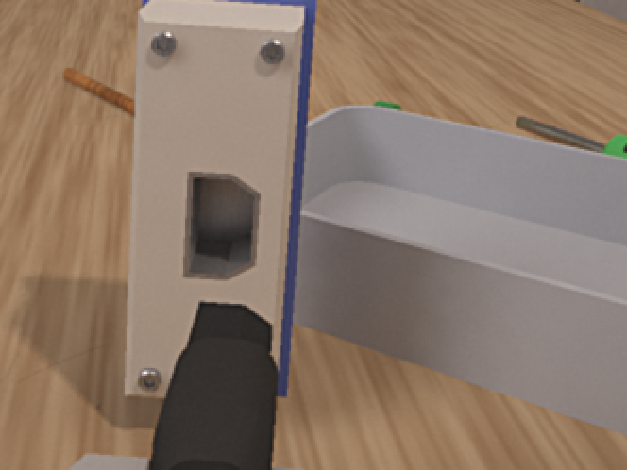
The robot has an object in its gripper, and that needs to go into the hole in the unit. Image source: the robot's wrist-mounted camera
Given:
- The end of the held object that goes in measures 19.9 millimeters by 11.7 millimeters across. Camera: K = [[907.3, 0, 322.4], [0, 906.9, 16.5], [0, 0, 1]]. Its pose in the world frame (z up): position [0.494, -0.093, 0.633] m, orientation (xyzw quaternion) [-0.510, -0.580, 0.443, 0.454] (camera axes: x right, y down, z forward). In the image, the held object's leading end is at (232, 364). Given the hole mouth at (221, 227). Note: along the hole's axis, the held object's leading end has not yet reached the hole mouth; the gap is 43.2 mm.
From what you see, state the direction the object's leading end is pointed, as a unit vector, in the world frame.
[-0.99, -0.07, -0.11]
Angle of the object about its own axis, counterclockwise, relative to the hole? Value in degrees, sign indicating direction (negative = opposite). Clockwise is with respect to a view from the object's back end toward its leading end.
-1
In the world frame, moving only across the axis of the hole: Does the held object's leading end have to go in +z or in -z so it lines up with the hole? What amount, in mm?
+z, 2.9 mm
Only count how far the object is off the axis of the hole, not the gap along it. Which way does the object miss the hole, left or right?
right
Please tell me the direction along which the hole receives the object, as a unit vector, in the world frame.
[-1.00, -0.07, 0.00]
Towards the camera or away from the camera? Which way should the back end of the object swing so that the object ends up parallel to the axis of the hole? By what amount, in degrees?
away, 6°
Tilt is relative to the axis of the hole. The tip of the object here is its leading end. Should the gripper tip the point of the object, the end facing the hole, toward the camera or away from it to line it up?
Toward the camera
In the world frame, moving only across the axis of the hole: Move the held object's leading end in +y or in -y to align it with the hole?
-y
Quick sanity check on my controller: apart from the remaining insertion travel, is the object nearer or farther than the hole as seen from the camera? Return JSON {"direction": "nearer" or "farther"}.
{"direction": "farther"}
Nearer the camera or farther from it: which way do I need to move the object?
Nearer the camera.
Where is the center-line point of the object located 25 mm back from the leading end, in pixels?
(216, 457)
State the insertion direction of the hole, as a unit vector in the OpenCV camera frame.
[-0.01, -0.20, 0.98]
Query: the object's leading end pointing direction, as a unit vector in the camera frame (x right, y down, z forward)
[-0.02, -0.09, 1.00]
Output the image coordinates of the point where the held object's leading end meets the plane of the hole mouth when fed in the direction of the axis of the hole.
(252, 243)
